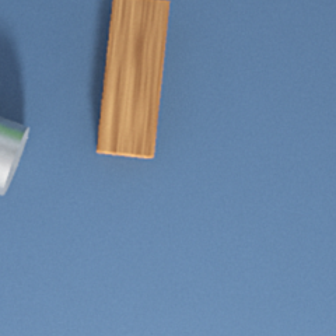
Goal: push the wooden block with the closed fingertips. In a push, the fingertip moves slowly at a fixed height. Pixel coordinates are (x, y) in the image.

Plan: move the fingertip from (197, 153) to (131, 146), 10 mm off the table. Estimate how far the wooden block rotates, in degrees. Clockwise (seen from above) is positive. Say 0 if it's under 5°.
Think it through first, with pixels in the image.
In the image, it goes mostly left.
The center of mass is at (132, 77).
The push's line passes below the center of mass.
Pushing left, below the center of mass, turns it clockwise.
Answer: 18
